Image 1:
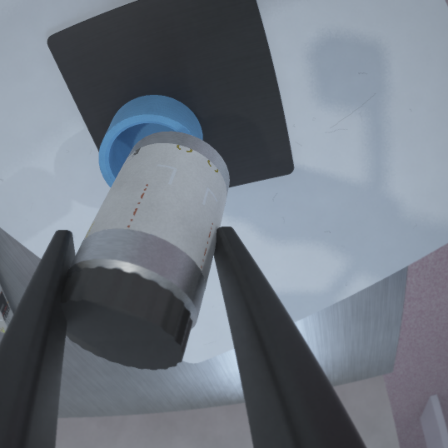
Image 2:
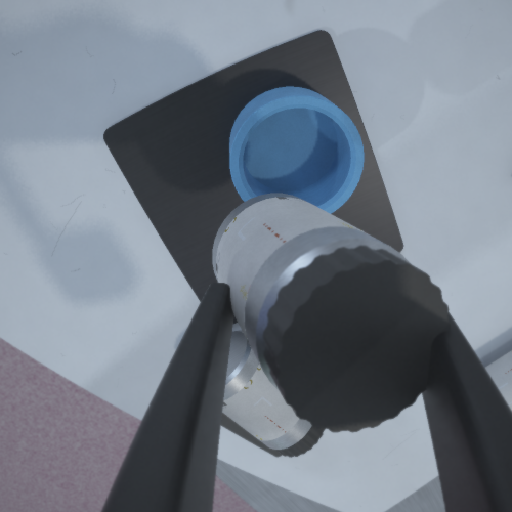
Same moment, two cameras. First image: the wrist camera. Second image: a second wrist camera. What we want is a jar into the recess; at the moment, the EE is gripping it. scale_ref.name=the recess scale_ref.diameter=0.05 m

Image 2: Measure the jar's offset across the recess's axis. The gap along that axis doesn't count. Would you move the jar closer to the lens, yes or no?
Yes
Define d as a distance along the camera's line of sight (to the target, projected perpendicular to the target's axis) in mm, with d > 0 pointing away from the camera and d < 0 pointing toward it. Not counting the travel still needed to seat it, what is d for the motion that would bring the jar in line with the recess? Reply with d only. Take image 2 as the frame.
-17
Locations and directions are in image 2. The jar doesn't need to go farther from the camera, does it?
No, it doesn't.
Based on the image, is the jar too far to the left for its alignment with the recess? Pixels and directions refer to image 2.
Yes
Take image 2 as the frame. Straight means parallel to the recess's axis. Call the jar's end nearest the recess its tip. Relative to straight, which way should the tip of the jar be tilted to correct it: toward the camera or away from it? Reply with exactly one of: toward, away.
toward
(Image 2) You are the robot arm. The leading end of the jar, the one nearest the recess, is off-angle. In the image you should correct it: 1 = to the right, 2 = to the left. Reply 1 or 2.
1
